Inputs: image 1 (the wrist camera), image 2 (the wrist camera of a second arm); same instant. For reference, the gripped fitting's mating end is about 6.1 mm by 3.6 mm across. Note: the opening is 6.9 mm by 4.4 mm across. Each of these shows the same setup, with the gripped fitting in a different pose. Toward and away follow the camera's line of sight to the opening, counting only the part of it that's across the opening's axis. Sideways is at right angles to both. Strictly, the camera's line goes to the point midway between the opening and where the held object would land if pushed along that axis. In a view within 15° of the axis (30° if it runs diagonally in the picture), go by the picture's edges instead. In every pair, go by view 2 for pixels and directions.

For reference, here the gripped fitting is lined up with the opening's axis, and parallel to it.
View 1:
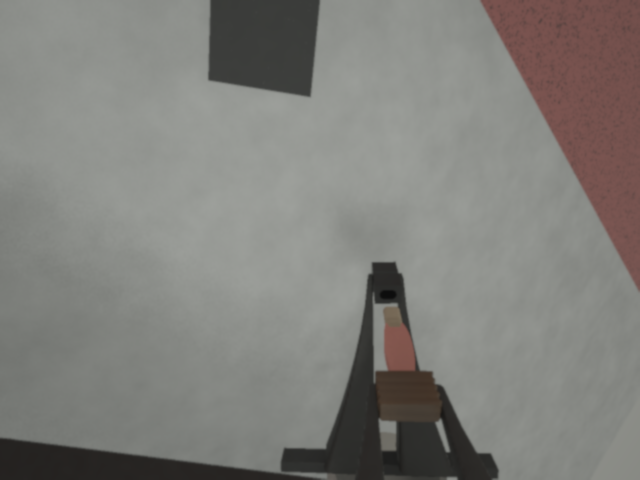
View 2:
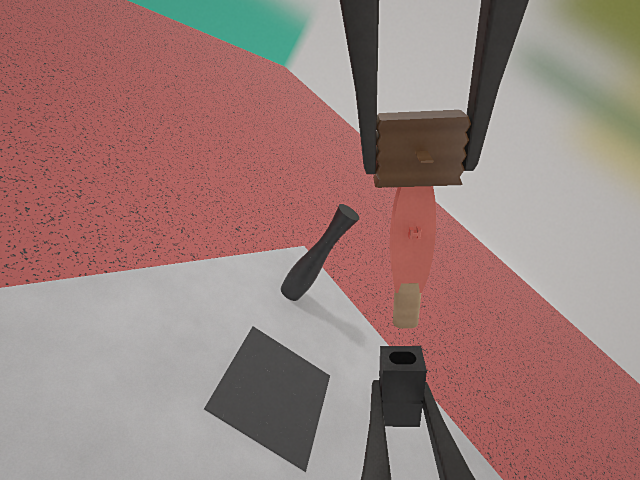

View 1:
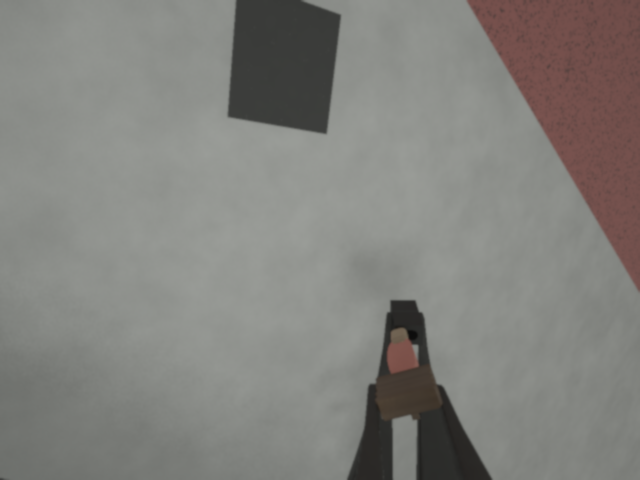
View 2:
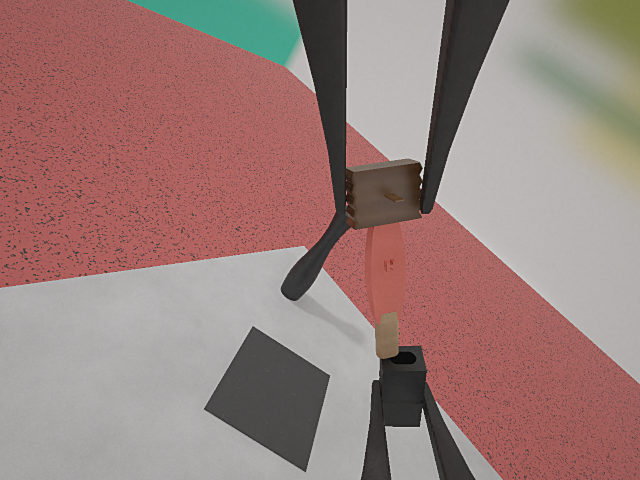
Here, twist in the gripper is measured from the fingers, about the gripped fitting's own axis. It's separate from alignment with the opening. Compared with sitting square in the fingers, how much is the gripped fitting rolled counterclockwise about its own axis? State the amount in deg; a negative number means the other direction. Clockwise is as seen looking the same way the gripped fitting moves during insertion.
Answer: 18
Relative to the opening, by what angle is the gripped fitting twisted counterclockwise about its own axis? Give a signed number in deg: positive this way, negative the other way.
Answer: 19
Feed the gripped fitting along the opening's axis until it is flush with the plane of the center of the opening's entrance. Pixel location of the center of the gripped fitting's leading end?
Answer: x=387, y=354
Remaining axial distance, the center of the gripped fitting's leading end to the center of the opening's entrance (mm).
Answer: 0 mm

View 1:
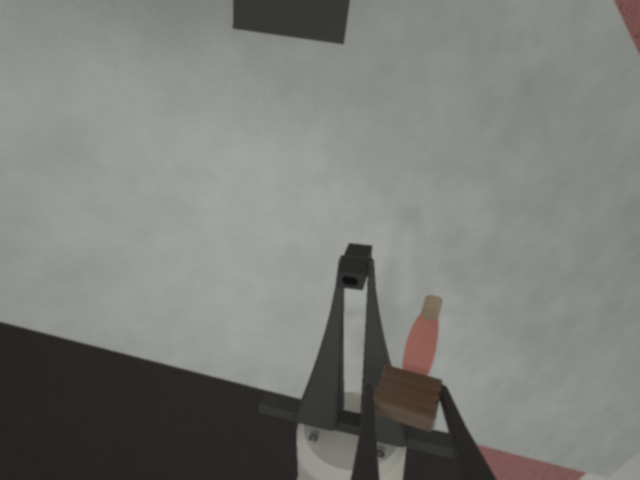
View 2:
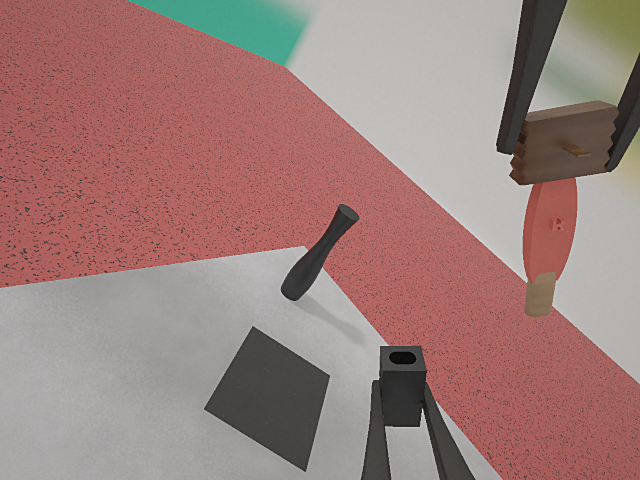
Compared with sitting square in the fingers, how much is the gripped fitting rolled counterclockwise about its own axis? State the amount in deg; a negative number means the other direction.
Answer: 1
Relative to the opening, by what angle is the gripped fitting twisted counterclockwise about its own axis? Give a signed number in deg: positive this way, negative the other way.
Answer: 2
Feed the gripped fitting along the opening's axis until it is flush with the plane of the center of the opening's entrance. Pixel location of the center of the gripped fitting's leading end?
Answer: x=527, y=343
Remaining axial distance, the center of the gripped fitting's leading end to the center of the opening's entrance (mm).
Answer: 11 mm
